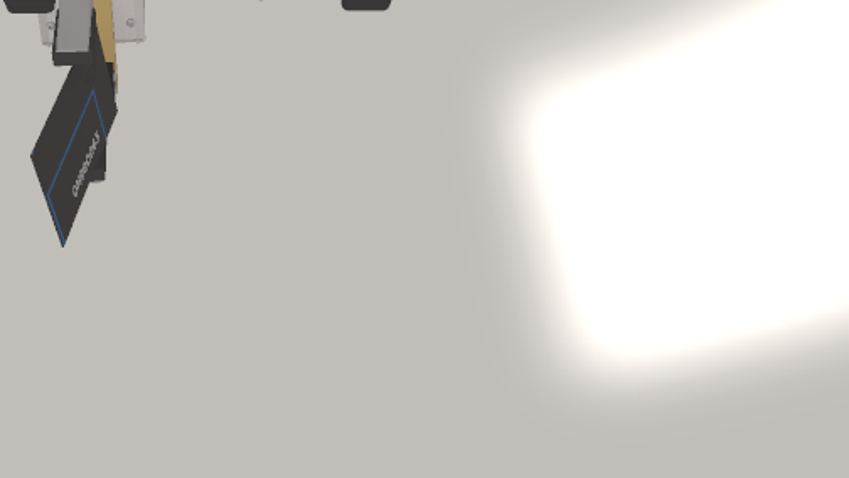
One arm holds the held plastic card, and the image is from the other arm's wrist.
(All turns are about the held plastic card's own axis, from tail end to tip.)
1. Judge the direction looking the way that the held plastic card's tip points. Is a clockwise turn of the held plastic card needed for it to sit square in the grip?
no

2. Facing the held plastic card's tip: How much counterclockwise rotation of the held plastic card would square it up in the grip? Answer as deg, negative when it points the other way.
-5

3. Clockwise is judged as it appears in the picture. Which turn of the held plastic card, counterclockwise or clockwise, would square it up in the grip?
clockwise
